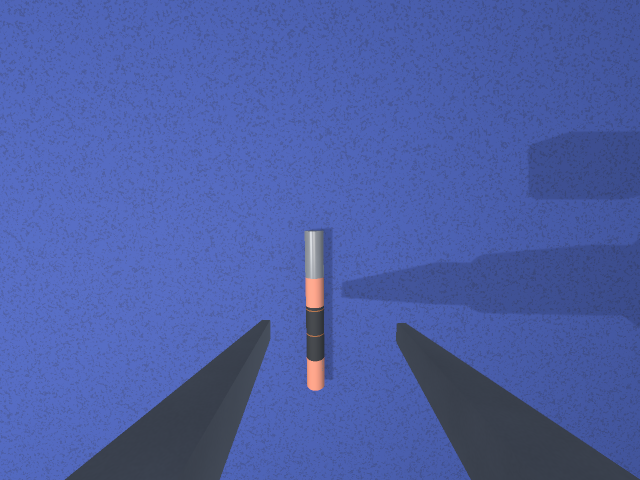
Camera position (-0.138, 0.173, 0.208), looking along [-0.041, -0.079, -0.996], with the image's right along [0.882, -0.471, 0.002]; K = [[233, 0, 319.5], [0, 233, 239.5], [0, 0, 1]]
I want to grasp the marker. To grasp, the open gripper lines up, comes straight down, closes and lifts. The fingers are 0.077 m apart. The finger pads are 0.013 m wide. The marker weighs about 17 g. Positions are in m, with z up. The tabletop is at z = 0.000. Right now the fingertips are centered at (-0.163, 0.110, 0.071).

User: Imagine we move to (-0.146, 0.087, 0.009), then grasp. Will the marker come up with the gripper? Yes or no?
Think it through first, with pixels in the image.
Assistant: Open fingertips: (314, 309) and (401, 311)
Their height above the table: 0.009 m
Way in: a finger hits the marker at (314, 306).
Answer: No

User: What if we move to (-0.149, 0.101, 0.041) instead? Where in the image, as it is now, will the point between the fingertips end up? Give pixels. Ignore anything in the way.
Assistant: (353, 312)

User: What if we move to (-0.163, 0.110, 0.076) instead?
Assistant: (333, 334)

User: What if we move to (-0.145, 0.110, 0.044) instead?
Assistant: (352, 301)

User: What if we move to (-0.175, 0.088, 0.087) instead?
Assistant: (333, 386)

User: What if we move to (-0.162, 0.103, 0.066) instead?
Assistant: (338, 334)
